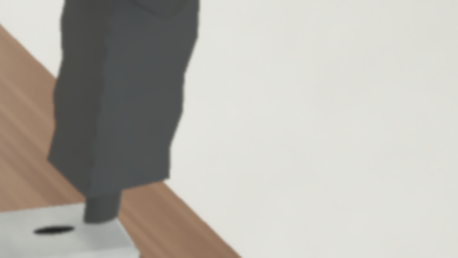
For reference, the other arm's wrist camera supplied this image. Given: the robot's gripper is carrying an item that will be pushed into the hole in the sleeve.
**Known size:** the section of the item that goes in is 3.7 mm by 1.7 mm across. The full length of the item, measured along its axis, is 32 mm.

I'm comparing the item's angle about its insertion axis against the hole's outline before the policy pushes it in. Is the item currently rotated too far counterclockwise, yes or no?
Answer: Yes.

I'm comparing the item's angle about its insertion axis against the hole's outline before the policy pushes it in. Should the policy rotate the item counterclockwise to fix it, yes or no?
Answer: No.

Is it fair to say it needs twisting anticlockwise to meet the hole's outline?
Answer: No

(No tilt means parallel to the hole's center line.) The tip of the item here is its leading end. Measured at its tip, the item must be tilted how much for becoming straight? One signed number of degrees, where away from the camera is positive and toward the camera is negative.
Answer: -7°

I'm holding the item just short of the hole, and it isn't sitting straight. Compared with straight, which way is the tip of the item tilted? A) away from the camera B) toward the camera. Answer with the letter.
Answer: A

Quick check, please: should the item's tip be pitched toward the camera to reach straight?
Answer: Yes

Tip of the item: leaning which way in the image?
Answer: Left

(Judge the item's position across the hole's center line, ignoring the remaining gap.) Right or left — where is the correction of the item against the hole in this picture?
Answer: Left

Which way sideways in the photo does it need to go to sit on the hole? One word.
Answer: left
